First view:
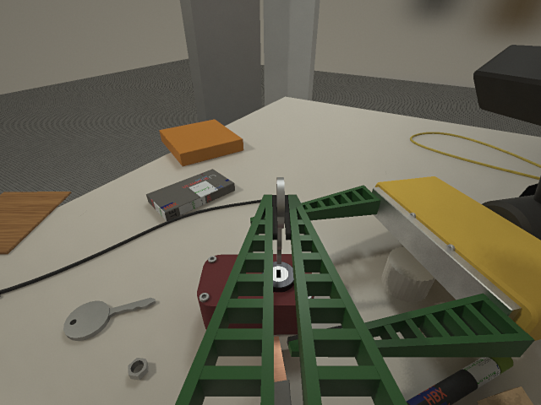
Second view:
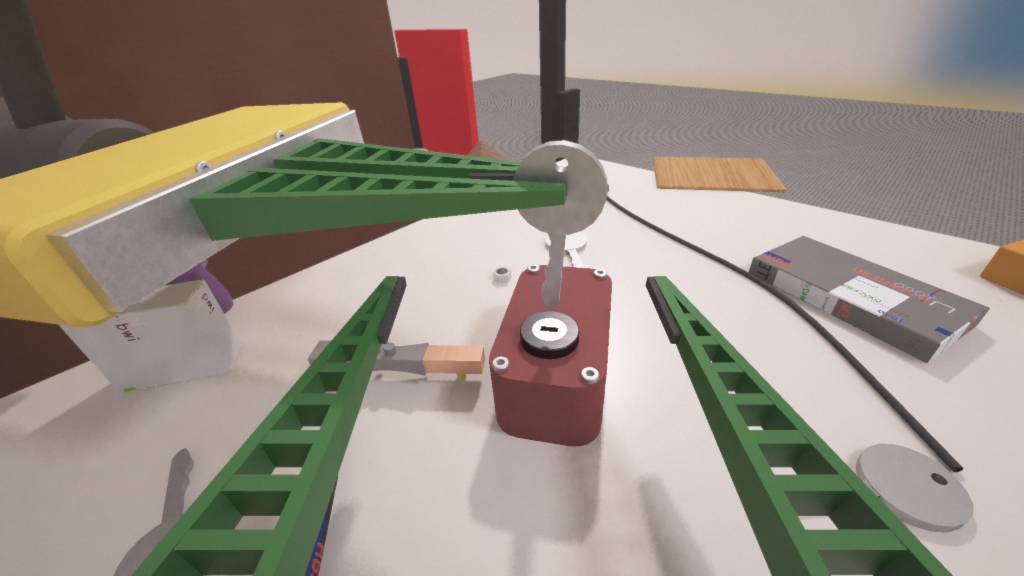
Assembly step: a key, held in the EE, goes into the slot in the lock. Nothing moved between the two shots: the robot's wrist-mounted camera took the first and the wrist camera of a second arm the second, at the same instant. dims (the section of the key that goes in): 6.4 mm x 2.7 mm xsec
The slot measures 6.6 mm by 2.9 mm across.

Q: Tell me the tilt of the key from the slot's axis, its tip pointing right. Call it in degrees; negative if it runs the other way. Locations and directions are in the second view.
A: -4
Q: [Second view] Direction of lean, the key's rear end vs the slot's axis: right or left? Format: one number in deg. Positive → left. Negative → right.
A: -4
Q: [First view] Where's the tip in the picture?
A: [279, 262]
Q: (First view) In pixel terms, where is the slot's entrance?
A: [278, 273]
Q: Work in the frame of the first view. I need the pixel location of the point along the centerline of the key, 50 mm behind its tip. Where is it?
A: [280, 191]
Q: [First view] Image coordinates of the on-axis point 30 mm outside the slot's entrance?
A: [279, 238]
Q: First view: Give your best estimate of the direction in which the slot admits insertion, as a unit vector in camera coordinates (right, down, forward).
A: [0.00, 0.81, 0.58]
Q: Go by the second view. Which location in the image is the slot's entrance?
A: [549, 329]
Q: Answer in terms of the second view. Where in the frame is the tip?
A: [549, 307]
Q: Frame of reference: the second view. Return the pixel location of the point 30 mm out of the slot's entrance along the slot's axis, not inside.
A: [548, 258]
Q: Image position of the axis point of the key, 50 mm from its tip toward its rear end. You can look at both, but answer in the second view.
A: [561, 166]
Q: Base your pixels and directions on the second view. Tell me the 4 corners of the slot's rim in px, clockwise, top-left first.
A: [541, 325], [559, 327], [557, 332], [539, 330]
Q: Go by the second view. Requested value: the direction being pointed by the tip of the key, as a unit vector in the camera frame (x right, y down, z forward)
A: [-0.02, 0.81, 0.59]
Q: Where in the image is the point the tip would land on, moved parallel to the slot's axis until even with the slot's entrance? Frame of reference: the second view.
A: [549, 329]
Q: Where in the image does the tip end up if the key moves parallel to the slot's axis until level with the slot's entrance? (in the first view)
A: [278, 273]
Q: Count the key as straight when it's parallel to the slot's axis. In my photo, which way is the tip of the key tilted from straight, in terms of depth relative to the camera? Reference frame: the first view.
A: Toward the camera
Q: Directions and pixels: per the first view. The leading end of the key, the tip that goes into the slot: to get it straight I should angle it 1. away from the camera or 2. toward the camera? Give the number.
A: 1
